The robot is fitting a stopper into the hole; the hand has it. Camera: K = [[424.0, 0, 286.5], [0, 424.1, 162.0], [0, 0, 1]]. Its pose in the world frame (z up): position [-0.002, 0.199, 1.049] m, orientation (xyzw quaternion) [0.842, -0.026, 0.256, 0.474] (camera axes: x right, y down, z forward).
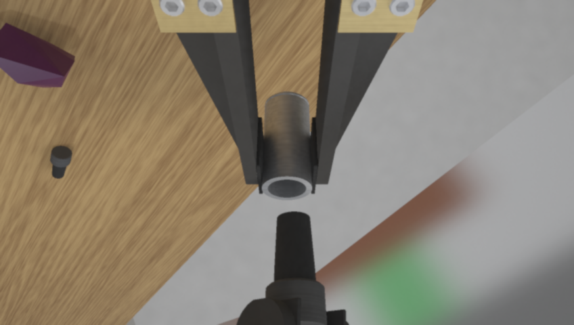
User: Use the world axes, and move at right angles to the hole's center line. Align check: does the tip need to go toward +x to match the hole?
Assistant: No
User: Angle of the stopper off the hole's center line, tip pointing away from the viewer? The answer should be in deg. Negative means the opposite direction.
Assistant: 0.8
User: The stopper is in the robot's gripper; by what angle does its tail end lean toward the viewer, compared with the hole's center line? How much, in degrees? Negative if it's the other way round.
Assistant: 0.8
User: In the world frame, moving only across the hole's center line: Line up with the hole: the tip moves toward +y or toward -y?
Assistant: -y
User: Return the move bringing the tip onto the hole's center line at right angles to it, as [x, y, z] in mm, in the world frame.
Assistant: [-2.0, -1.3, -1.1]
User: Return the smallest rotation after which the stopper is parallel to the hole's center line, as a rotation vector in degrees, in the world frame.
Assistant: [1, -1, 0]
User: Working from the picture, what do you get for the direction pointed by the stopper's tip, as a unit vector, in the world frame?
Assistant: [0.45, 0.03, -0.89]
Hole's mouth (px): (287, 188)
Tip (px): (293, 218)
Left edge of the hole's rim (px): (267, 189)
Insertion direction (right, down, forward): [0.00, -0.85, 0.52]
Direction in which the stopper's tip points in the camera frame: [-0.01, -0.84, 0.54]
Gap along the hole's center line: 13.0 mm
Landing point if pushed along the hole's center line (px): (293, 187)
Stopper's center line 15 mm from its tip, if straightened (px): (293, 257)
